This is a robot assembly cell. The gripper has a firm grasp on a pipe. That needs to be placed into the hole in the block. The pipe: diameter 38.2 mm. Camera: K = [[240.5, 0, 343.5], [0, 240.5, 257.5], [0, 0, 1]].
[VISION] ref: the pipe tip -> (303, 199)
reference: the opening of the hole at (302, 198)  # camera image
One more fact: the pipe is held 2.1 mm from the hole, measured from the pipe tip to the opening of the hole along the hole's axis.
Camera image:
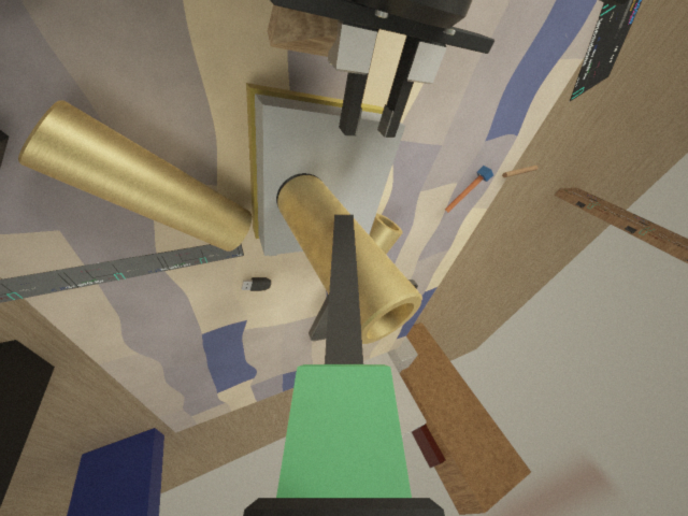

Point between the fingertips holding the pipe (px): (344, 251)
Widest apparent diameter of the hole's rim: 52 px
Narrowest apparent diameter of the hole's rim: 45 px
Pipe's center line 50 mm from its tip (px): (334, 242)
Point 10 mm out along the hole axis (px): (306, 205)
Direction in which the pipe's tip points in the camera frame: [-0.48, -0.67, 0.57]
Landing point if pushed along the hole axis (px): (302, 198)
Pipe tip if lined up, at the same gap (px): (303, 199)

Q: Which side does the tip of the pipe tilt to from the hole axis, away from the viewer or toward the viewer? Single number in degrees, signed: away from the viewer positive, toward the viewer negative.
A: -5

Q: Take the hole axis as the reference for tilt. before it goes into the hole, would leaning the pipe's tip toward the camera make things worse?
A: yes
